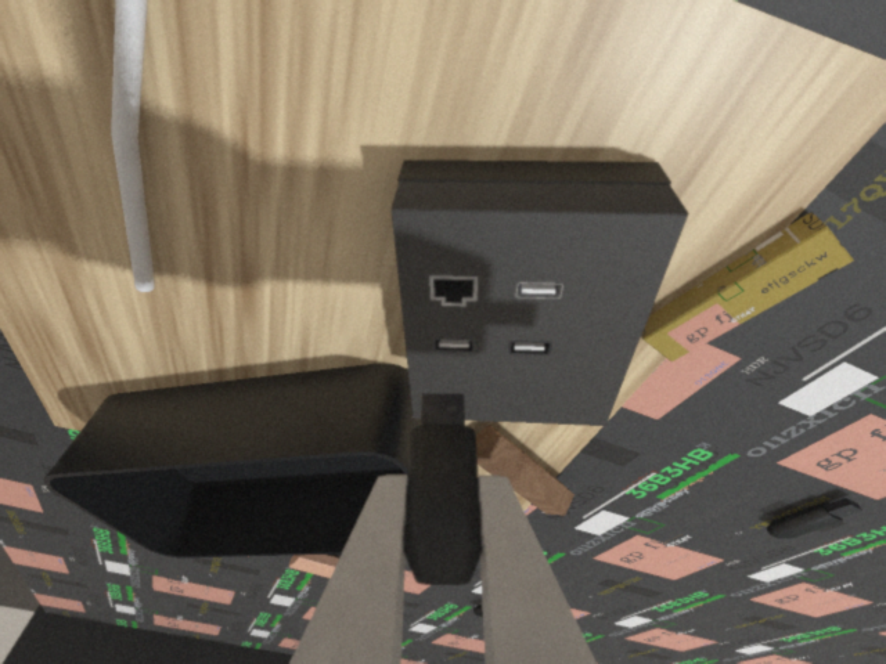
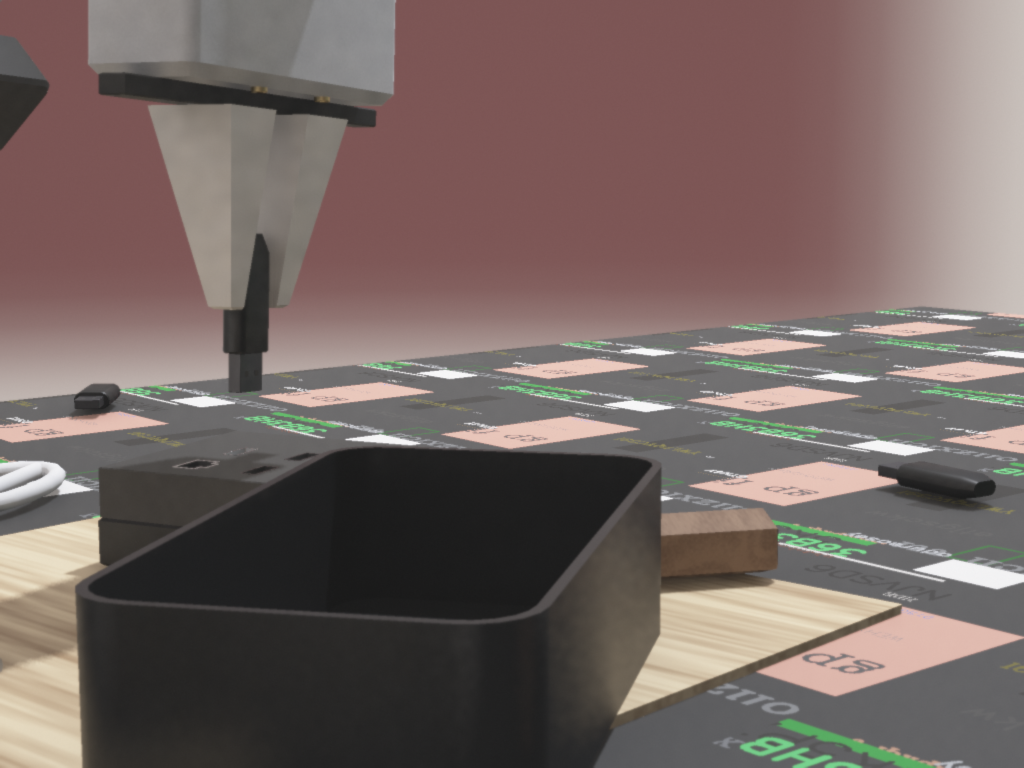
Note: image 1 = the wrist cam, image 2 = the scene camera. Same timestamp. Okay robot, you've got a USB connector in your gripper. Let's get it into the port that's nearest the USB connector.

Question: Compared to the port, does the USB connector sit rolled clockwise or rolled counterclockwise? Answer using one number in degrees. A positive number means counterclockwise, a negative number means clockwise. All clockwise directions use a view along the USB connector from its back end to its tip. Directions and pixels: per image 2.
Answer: -1
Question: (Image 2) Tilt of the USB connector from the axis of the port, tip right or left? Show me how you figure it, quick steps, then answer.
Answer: Tip at [245, 391]
30 mm back along its center line: [246, 293]
If it were straight, that would be at [242, 294]
The difference has a component of 3.7 px right
At about 3.3 px/mm, that's 3.7 / 3.3 = 1.1 mm
Its back end leans asin(1.1 / 30) = 2° that way, so its tip points left
Answer: left
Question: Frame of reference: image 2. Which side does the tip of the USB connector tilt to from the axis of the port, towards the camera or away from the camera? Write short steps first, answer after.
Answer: If it were straight, the USB connector would be seen about 82° from end-on
It's seen about 85° from end-on
Its back end leans 85 - 82 = 3° away from the camera, so its tip points towards the camera
Answer: towards
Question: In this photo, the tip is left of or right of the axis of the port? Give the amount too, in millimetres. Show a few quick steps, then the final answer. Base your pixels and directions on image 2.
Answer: Tip at [245, 391], port at [259, 470]
Gap along the axis ≈ 24.8 mm
Pushed straight in, it lands at [247, 470]
Its miss has a component of 12.4 px left
Scale that way ≈ 3.26 px/mm
Offset = 12.4 / 3.26 = 3.8 mm
Answer: left, 3.8 mm
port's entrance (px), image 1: [453, 345]
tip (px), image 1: [443, 397]
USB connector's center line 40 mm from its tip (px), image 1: [443, 539]
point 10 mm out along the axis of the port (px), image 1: [452, 367]
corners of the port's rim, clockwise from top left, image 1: [435, 339], [472, 340], [472, 351], [435, 349]
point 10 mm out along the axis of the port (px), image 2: [258, 438]
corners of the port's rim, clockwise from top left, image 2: [241, 473], [264, 466], [277, 467], [255, 474]
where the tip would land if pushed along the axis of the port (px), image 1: [447, 338]
